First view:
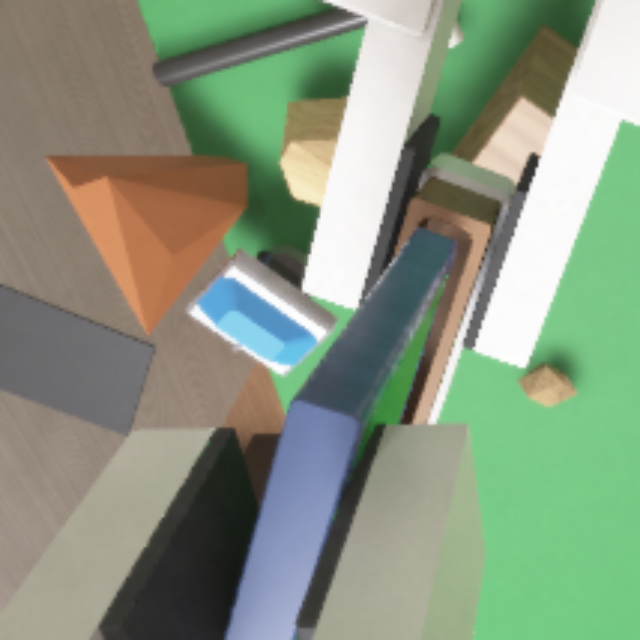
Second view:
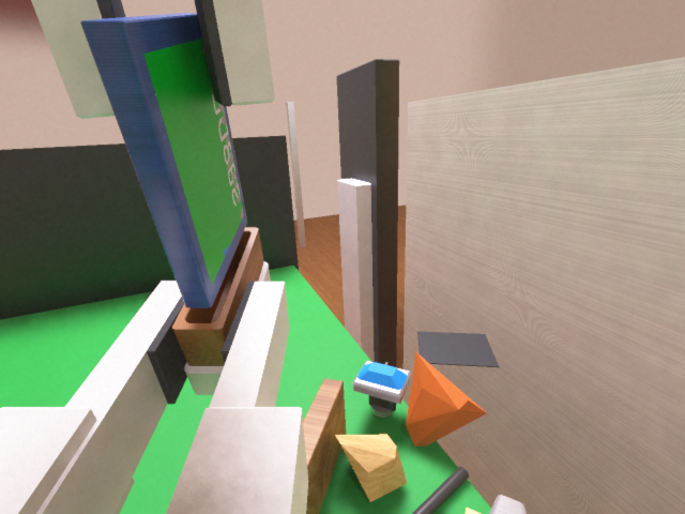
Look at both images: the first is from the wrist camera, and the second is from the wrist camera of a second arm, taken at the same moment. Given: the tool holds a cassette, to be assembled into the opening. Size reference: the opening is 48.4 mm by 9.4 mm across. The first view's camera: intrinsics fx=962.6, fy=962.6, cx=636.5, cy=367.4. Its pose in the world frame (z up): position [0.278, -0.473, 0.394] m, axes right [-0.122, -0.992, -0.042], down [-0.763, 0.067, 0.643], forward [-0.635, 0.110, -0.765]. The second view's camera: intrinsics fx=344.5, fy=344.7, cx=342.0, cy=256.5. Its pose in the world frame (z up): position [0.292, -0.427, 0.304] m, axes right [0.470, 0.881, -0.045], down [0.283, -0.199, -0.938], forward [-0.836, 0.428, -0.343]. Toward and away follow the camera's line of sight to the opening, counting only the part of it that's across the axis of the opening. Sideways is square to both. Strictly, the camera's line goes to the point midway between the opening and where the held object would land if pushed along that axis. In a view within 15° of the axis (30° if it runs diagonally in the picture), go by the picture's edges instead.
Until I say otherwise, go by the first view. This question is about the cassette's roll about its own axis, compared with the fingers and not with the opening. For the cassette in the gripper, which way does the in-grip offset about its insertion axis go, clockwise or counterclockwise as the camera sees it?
clockwise
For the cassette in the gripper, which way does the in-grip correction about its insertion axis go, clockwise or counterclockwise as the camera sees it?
counterclockwise
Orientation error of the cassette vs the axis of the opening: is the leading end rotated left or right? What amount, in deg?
0°
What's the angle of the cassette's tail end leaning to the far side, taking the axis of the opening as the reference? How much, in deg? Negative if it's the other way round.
0
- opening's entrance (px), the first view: [408, 347]
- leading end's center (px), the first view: [399, 355]
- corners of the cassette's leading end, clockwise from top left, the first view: [416, 225], [460, 241], [384, 471], [344, 458]
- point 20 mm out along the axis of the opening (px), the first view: [383, 395]
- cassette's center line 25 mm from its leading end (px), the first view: [364, 420]
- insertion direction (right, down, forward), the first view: [-0.02, -0.40, 0.92]
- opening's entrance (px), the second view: [223, 269]
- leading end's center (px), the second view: [221, 257]
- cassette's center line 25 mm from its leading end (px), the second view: [203, 187]
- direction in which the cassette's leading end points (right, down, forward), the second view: [-0.01, 0.80, 0.60]
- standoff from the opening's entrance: 5.2 mm
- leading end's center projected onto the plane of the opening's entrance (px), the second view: [224, 270]
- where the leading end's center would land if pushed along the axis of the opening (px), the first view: [405, 343]
